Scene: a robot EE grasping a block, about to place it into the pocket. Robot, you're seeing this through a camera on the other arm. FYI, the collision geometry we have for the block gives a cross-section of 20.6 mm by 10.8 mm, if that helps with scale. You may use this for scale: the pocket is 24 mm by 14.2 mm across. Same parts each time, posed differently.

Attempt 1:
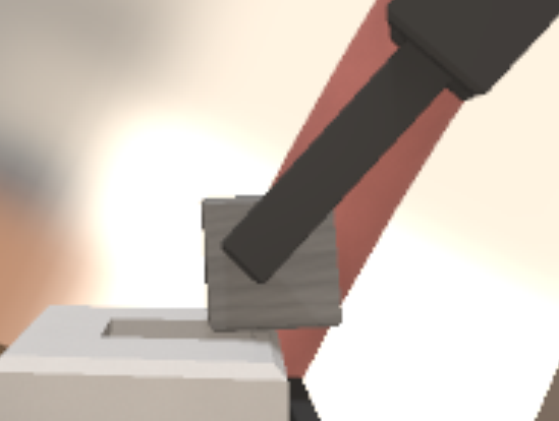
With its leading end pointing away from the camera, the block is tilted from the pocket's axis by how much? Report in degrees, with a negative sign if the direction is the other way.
-2
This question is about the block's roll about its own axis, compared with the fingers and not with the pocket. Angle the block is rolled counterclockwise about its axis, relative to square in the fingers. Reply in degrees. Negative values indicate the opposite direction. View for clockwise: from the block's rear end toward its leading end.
14
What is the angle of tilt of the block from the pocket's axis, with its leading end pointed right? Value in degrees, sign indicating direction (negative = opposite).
4
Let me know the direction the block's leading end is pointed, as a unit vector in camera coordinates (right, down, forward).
[0.05, 0.99, -0.14]

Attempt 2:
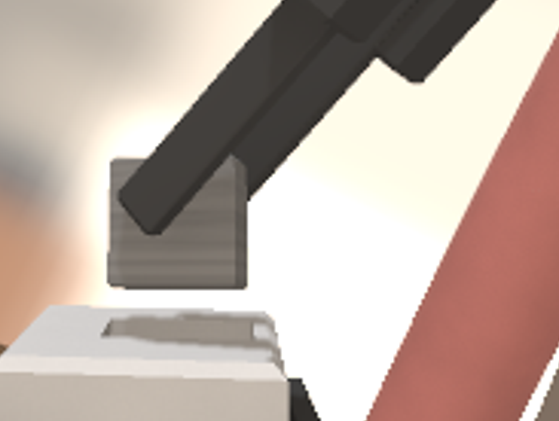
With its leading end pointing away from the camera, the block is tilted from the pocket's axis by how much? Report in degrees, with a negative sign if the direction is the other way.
-12
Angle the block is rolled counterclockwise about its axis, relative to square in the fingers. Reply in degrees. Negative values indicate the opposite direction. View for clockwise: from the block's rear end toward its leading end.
15
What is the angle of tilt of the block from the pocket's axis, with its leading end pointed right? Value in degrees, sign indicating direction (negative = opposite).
0
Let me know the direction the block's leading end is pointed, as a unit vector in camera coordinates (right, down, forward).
[-0.01, 0.96, -0.29]

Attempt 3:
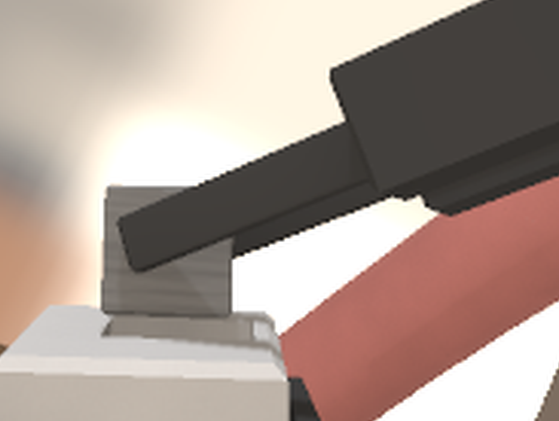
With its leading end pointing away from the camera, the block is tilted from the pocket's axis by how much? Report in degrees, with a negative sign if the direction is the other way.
-8
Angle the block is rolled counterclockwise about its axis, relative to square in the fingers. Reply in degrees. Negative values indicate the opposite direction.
21
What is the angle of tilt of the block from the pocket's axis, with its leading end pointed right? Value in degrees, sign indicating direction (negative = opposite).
-1
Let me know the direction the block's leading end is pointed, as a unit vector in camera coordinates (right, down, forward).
[-0.03, 0.97, -0.24]

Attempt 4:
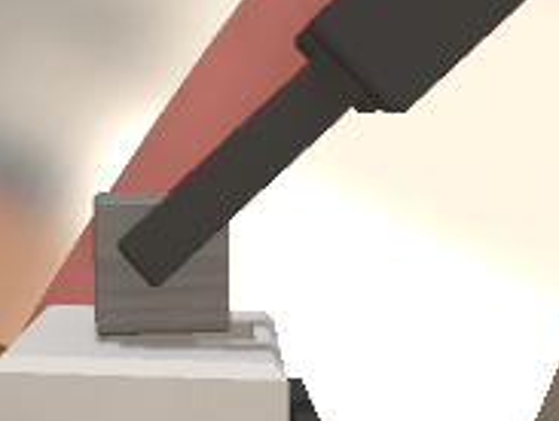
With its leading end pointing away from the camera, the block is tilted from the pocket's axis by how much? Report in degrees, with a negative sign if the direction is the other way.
2
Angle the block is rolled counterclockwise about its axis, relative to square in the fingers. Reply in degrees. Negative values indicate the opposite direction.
10
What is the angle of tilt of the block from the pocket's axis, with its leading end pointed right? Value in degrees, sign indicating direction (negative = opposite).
1
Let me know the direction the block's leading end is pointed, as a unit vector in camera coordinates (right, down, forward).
[0.00, 1.00, -0.05]

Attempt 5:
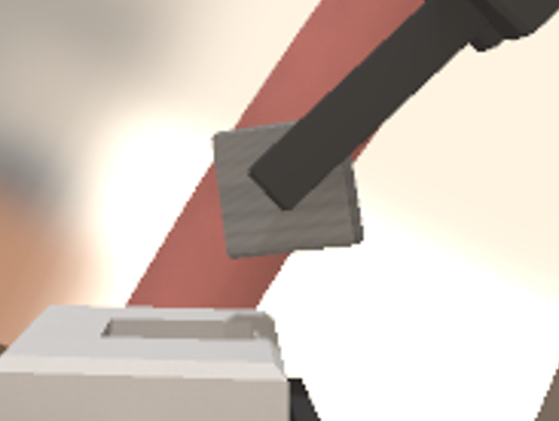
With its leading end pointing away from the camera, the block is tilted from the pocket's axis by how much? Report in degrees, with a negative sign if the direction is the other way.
-6
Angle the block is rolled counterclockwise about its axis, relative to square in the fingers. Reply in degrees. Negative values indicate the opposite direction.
-10
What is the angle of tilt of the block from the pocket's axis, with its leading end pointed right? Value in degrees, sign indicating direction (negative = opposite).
8
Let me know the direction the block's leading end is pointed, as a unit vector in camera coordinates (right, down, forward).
[0.12, 0.97, -0.20]

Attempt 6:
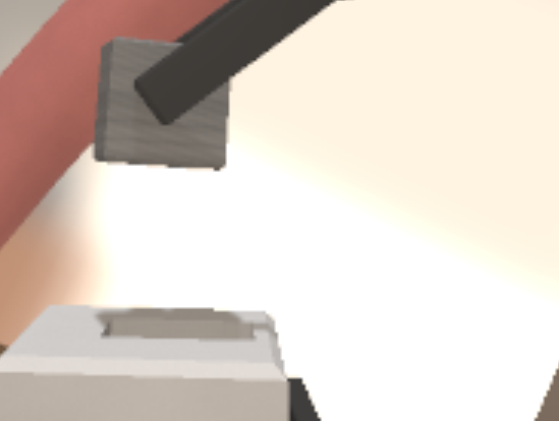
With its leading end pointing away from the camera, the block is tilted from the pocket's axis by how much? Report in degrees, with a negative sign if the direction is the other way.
-4
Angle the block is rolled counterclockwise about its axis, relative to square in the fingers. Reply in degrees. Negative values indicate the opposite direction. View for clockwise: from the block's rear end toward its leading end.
7
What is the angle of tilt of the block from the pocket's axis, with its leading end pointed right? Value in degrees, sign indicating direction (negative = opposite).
-4
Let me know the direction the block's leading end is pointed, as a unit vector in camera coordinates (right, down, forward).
[-0.07, 0.98, -0.16]

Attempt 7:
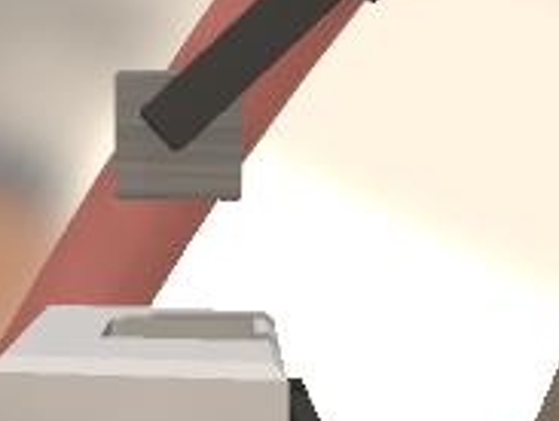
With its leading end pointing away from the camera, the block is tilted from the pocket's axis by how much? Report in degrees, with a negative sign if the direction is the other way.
0
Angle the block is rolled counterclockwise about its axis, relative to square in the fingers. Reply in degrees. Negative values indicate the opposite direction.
0
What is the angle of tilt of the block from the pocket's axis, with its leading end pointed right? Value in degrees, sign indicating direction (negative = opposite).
0
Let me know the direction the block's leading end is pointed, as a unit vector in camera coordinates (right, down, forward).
[-0.01, 1.00, -0.09]

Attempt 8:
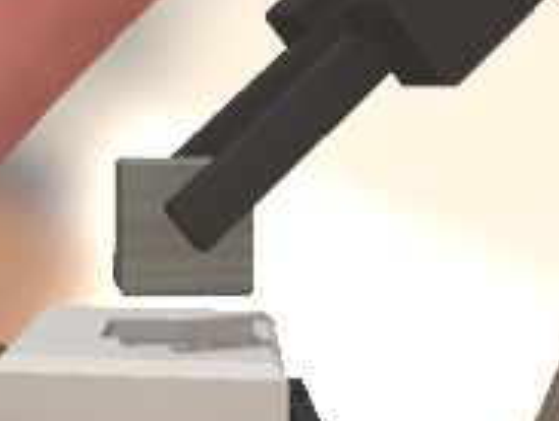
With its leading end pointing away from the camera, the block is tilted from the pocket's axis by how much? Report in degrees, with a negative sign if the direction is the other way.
0
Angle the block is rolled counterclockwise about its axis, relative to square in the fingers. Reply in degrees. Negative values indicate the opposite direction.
-11
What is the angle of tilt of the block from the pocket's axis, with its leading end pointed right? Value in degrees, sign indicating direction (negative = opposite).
0
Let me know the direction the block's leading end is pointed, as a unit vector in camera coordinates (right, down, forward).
[-0.01, 1.00, -0.09]
